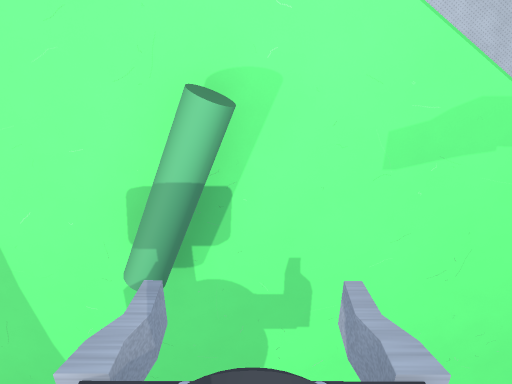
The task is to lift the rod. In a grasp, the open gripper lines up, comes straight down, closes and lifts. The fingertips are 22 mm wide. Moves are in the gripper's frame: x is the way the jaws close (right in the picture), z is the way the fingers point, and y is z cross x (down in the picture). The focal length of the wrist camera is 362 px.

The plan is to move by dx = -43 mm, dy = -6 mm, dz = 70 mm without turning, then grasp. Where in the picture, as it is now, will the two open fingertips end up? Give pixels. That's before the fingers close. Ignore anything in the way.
[115, 206] and [238, 206]

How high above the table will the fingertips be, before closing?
24 mm

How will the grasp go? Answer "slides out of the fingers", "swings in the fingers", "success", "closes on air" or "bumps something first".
slides out of the fingers

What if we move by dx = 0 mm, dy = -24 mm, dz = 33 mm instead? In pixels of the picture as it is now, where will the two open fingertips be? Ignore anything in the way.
[176, 208] and [330, 209]

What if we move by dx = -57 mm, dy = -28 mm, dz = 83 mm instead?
[92, 160] and [214, 161]
